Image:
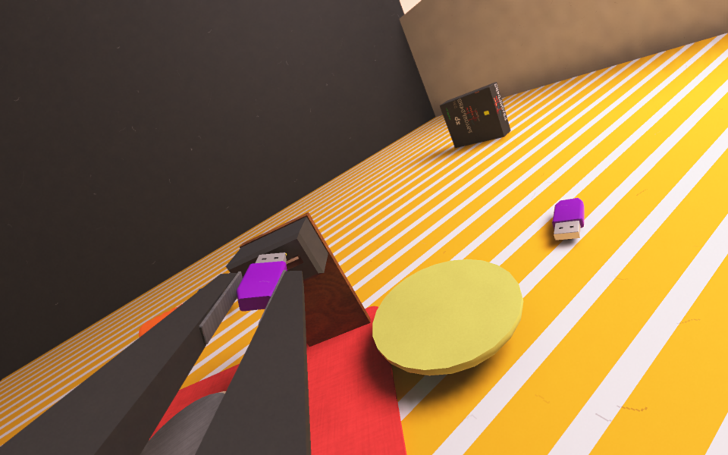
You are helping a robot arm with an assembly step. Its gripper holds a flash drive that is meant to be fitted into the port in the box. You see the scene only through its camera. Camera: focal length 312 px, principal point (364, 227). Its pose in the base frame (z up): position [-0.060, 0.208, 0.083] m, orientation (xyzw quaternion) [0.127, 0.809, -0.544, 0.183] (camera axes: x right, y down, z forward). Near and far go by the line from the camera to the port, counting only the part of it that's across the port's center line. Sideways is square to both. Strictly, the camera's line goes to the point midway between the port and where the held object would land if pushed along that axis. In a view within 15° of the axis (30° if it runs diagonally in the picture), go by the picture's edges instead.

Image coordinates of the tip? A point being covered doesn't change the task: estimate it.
(272, 257)

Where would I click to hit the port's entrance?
(290, 263)

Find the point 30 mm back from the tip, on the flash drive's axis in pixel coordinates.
(260, 290)

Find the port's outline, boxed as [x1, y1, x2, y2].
[276, 254, 303, 272]

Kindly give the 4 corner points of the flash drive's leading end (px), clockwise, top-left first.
(258, 254), (285, 252), (286, 261), (260, 263)

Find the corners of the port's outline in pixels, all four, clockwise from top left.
(276, 264), (298, 254), (303, 262), (281, 272)

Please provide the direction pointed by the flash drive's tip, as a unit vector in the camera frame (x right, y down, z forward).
[-0.12, -0.31, 0.94]

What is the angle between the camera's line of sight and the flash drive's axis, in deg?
25°

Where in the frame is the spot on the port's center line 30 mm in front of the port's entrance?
(274, 299)

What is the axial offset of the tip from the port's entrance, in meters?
0.0045 m

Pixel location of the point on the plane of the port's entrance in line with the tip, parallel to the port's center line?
(275, 253)

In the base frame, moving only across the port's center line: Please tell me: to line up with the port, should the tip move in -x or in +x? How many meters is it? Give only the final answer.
-x, 0.0036 m

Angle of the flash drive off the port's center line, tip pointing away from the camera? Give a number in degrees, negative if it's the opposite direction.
6

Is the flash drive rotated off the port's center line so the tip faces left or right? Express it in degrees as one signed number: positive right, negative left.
-4

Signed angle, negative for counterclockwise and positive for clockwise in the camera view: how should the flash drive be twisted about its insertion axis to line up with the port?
-24°

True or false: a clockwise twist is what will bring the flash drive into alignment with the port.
False

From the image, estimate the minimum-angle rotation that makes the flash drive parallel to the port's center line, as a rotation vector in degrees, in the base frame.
[-1, 0, -8]

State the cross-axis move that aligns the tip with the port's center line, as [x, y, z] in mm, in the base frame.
[-3.6, 0.0, -7.8]

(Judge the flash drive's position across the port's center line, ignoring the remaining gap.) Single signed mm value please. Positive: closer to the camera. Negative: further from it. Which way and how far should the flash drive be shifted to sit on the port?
-1.6

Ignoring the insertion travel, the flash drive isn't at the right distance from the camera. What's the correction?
Move it farther from the camera.
